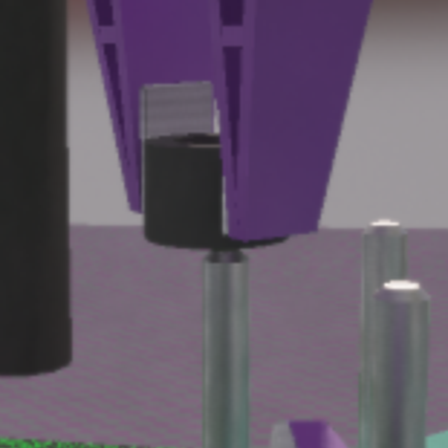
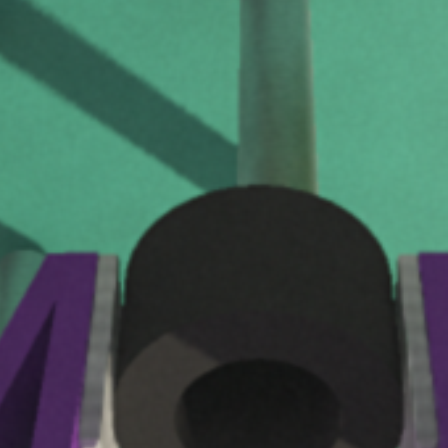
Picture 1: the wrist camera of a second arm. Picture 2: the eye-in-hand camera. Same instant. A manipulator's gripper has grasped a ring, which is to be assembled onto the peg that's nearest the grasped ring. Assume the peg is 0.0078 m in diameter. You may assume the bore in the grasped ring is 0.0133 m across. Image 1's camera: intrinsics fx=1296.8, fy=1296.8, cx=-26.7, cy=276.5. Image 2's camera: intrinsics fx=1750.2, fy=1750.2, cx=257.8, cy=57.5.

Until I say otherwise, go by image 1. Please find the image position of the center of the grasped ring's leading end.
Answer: [216, 237]

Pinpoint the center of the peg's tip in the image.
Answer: [225, 249]

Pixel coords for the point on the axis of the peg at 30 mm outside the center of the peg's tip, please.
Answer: [225, 63]

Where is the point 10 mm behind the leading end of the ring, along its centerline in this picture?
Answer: [216, 175]

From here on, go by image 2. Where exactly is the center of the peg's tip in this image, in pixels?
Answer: [279, 293]

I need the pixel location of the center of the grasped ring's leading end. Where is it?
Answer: [258, 288]

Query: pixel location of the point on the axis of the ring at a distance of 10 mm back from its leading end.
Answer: [258, 370]

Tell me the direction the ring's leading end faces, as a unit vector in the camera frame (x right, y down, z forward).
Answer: [0.00, -0.56, 0.83]

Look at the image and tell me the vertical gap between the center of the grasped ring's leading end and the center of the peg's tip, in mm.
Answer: 2.6

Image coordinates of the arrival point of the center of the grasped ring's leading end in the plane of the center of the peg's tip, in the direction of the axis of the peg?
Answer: [258, 268]

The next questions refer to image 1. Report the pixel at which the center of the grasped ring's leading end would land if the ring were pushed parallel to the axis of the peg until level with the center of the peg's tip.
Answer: [216, 253]

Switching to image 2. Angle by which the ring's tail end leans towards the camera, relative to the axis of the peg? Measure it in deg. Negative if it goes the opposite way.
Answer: 0

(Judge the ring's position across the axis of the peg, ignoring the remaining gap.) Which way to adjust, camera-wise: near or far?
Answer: Far.

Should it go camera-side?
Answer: No.
